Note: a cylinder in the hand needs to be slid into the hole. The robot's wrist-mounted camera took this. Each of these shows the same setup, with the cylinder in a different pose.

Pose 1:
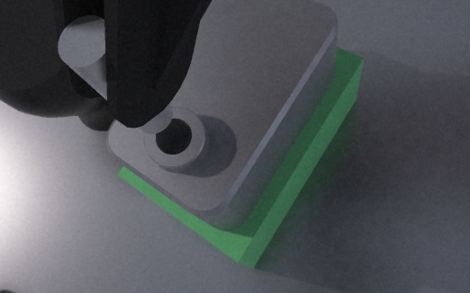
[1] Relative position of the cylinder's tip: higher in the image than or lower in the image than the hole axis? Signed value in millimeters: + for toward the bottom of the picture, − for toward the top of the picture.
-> 0.0
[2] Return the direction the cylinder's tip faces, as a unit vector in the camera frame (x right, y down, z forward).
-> [0.31, 0.39, 0.87]

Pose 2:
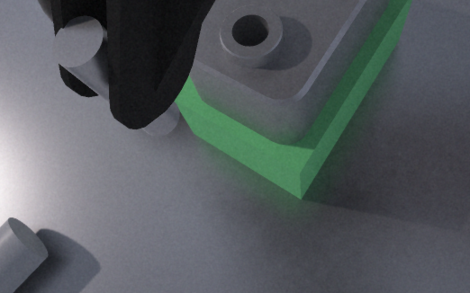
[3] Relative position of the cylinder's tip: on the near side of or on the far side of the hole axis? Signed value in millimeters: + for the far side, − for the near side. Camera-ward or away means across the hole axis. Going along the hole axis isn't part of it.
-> -19.2
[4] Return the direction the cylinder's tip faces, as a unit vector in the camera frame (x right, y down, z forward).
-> [0.38, 0.40, 0.83]

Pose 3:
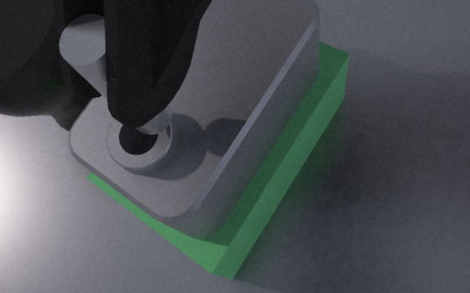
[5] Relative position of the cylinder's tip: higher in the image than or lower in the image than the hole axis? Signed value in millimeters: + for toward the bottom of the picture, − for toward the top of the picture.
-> -2.6
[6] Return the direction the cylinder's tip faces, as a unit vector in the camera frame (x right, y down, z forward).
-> [0.30, 0.40, 0.87]
